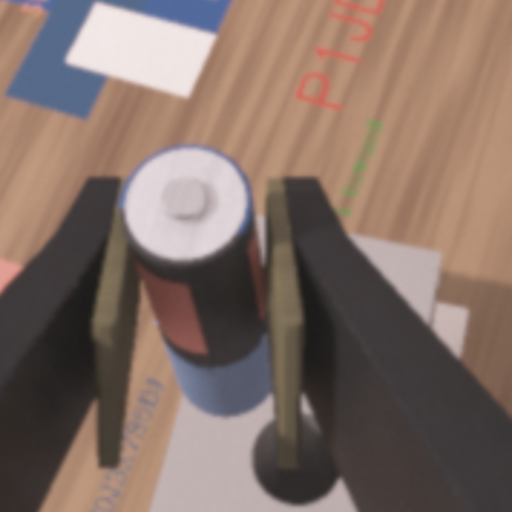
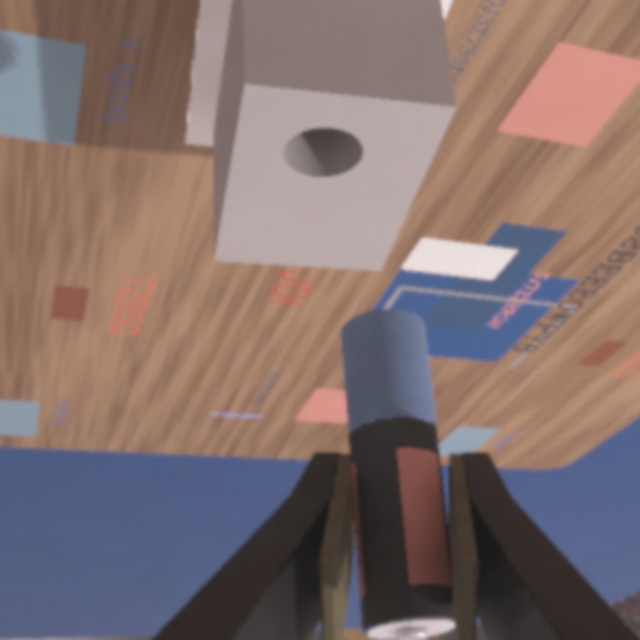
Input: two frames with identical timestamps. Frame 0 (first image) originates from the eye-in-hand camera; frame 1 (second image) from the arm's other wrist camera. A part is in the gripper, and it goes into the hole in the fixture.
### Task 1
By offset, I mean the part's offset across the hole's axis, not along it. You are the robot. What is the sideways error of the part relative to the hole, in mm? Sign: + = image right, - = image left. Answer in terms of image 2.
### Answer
+8.1 mm

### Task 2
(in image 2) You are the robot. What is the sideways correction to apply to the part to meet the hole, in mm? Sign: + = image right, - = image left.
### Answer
-8.1 mm

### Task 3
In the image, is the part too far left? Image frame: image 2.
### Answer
No

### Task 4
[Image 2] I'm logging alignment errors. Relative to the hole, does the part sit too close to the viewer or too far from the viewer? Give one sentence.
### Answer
It sits too far from the viewer.

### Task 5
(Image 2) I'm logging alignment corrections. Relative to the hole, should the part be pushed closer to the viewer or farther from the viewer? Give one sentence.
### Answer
It should be pushed closer to the viewer.

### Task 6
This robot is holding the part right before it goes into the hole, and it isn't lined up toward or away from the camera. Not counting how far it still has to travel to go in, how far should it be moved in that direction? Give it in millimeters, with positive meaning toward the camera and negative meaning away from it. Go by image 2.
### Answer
+1.8 mm
